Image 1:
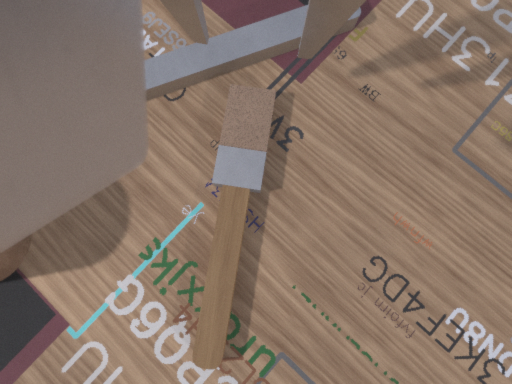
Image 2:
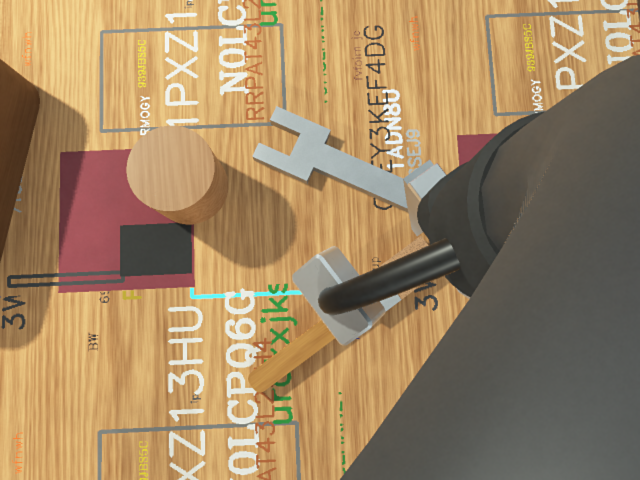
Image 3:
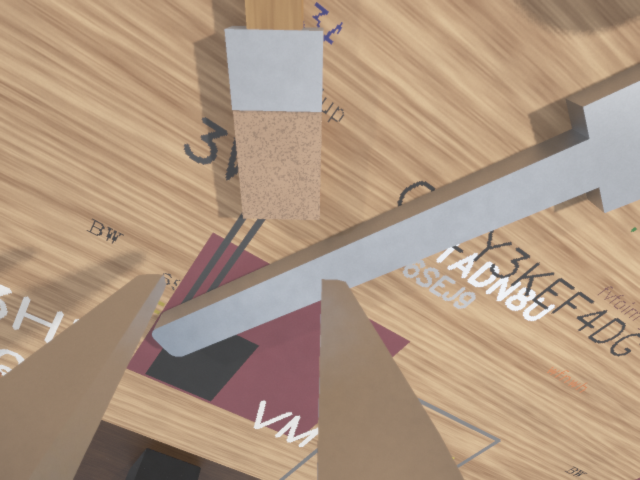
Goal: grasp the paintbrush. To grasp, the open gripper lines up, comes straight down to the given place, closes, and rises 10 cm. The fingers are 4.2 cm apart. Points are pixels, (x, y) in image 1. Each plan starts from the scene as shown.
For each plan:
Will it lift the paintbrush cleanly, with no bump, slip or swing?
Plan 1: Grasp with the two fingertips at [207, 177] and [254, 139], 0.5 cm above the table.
No.
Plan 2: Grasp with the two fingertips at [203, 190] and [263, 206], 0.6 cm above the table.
Yes.
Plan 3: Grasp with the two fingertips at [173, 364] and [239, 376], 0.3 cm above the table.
No.
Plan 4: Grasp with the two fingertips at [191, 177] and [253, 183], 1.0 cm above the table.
No.
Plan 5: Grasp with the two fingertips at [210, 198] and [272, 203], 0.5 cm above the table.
Yes.
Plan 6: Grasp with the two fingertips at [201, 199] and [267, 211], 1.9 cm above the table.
No.
